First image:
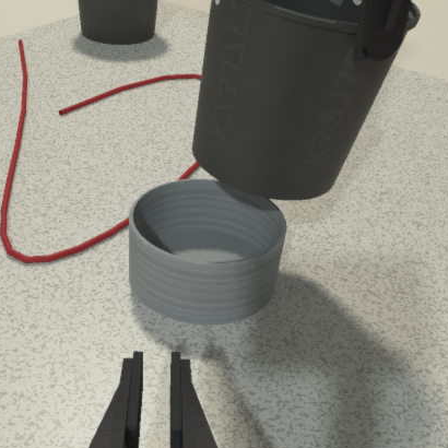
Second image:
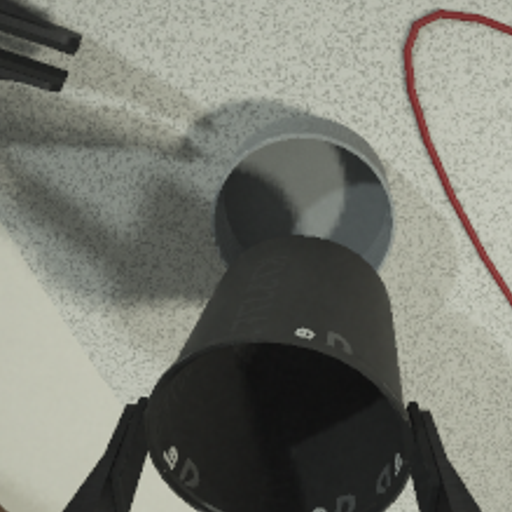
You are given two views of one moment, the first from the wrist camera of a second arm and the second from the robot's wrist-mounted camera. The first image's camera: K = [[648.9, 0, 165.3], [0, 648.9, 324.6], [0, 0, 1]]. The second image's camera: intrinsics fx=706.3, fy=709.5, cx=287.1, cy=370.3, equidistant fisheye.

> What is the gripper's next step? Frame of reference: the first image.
Tilt the grasped cup's rear end 7.0° to the left, pivoting on its leading end. Move the grasped cup 1.74 cm to the left and 1.27 cm toward the viewer. Then guide it straight in.
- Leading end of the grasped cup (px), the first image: (263, 160)
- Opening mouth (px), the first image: (208, 217)
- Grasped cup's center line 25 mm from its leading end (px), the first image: (283, 93)
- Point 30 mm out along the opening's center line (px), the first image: (215, 140)
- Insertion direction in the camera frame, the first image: [-0.04, 0.75, 0.66]
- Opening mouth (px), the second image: (303, 225)
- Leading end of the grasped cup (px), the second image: (302, 315)
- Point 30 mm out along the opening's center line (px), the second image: (299, 263)
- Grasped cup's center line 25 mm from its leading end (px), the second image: (293, 365)
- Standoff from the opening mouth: 1.85 cm
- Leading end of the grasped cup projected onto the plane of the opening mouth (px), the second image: (304, 288)
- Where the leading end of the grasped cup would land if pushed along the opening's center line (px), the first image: (256, 204)
